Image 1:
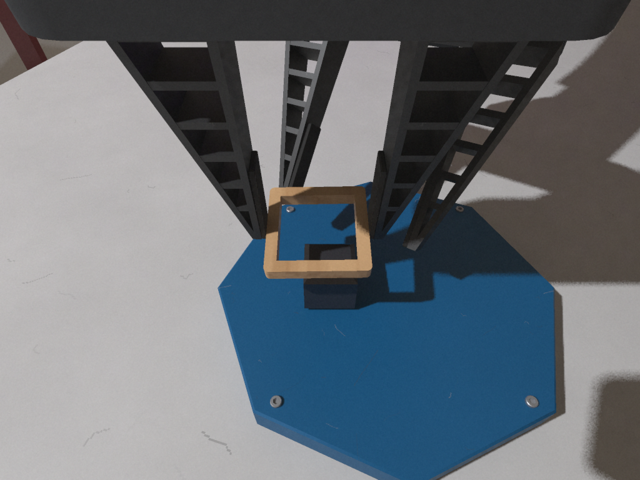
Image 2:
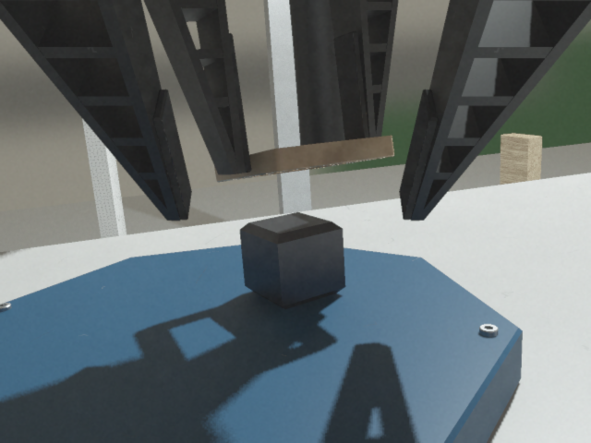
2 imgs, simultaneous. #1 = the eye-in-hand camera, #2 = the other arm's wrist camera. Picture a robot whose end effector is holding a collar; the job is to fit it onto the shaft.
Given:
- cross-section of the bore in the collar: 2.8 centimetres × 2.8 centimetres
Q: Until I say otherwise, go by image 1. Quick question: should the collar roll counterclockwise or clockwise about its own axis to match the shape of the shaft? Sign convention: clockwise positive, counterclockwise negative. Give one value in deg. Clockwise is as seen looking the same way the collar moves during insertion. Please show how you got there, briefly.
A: Across its bottom, its midline runs from (268, 234) to (367, 233)
Matched to the shaft, that would run from (268, 234) to (367, 233)
So it's rolled about 0°
Final answer: 0
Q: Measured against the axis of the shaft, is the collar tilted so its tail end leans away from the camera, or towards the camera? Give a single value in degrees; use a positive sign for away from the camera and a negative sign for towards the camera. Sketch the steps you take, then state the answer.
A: If it were straight, the collar would be seen about 43° from end-on
It's seen about 33° from end-on
Its tail end leans 43 - 33 = 10° towards the camera, so its bottom points away from the camera
Final answer: -10
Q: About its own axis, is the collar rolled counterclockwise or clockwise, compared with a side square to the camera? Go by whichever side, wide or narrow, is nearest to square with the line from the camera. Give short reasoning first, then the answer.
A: Across its bottom, its midline runs from (268, 234) to (367, 233)
Square to the camera, that would run from (268, 236) to (367, 232)
So it's rolled about 2° clockwise
Final answer: Clockwise
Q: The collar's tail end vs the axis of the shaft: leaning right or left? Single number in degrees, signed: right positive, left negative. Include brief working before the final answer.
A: Bottom at (317, 234)
10 mm back along its center line: (317, 218)
If it were straight, that would be at (317, 214)
The difference has a component of 0.5 px left
At about 2.87 px/mm, that's 0.5 / 2.87 = 0.2 mm
Its tail end leans asin(0.2 / 10) = 1° that way, so its bottom points right
Final answer: -1
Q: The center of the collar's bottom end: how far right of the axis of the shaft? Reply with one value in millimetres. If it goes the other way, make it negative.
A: -4.8
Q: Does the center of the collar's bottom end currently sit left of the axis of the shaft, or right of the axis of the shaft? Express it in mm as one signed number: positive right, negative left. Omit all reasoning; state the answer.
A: -4.8
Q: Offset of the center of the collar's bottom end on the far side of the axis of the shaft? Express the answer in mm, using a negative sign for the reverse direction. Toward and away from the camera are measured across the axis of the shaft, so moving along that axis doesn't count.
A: 0.7
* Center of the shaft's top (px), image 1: (330, 259)
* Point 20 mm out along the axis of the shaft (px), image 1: (331, 224)
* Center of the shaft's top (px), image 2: (289, 222)
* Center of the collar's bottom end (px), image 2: (302, 169)
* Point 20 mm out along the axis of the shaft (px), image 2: (284, 149)
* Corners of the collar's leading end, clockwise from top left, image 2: (214, 182), (278, 171), (397, 155), (319, 168)
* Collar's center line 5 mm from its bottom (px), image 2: (299, 151)
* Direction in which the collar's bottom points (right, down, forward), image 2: [0.14, 0.99, 0.08]
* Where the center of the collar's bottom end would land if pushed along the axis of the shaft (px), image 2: (305, 219)
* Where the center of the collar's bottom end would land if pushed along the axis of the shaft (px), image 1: (317, 258)
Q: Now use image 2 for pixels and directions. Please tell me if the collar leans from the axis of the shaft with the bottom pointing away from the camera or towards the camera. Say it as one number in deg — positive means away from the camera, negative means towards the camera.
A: -9
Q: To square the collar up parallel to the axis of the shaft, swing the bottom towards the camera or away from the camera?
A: Away
